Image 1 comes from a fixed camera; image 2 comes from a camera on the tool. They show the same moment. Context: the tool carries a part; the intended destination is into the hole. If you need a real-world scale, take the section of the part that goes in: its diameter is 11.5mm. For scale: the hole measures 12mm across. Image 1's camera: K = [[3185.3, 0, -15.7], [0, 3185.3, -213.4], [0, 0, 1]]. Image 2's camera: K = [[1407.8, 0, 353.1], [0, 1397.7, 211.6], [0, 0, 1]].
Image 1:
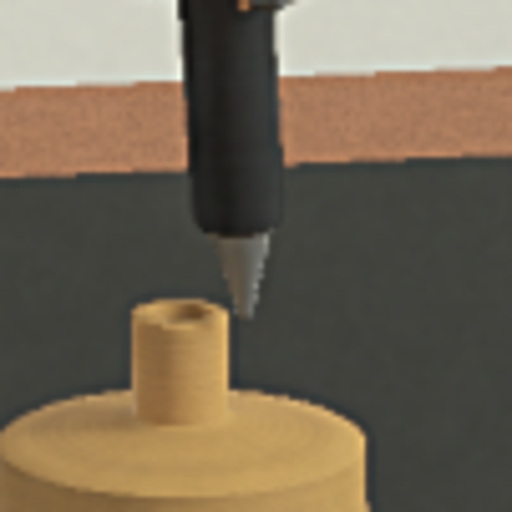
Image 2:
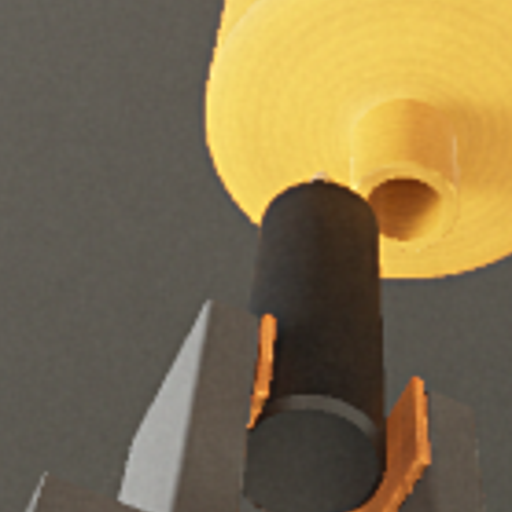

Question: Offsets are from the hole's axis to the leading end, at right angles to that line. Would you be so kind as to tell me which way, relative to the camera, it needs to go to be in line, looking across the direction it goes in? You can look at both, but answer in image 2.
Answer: Away from the camera
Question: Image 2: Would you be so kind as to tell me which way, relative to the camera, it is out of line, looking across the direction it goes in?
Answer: Toward the camera
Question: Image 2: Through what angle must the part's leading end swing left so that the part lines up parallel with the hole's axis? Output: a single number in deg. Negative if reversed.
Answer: -1
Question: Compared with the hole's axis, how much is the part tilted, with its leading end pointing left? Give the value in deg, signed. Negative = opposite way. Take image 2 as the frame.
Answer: 1
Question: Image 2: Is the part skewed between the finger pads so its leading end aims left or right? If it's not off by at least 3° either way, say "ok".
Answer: ok
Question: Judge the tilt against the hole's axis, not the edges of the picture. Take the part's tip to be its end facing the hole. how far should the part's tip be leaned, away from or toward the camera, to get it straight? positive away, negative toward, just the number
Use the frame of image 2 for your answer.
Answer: -10°
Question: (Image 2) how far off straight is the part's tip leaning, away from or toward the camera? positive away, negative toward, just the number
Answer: +10°
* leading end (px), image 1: [244, 314]
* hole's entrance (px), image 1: [179, 312]
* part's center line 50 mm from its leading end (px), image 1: [228, 41]
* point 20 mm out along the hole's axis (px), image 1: [178, 200]
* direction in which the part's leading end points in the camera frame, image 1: [0.08, 0.96, 0.25]
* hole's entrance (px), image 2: [403, 209]
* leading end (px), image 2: [321, 177]
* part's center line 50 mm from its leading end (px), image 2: [312, 359]
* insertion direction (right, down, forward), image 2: [0.03, -0.60, 0.80]
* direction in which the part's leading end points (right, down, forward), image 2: [0.00, -0.44, 0.90]
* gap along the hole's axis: 2 mm
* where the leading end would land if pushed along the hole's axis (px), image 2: [322, 171]
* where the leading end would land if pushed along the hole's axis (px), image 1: [245, 323]
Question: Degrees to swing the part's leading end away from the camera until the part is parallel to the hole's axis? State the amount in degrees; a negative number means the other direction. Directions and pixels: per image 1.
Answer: -10
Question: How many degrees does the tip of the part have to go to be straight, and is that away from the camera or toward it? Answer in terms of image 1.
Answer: 10°, toward the camera
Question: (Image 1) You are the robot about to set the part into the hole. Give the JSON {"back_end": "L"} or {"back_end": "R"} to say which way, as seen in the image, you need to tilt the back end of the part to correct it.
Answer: {"back_end": "R"}
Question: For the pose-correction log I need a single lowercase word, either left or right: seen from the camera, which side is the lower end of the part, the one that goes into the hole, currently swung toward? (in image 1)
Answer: right
